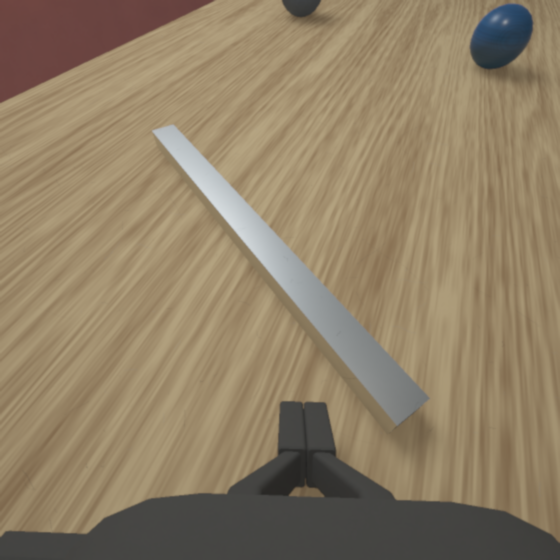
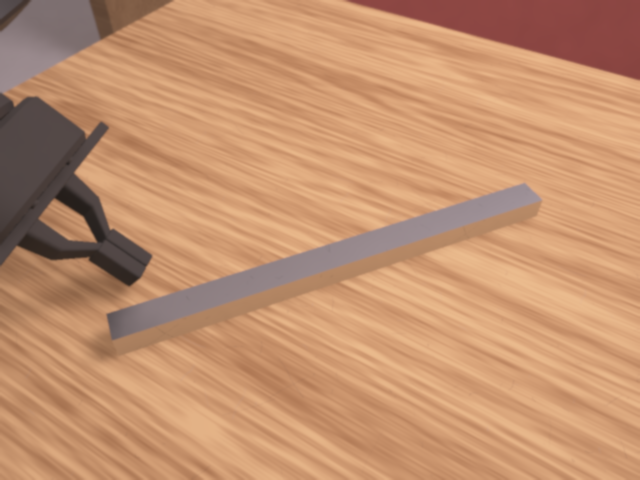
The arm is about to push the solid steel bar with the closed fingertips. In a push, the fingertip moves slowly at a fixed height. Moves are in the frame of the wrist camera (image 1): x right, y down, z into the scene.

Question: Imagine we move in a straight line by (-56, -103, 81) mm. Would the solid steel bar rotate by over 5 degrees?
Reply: No
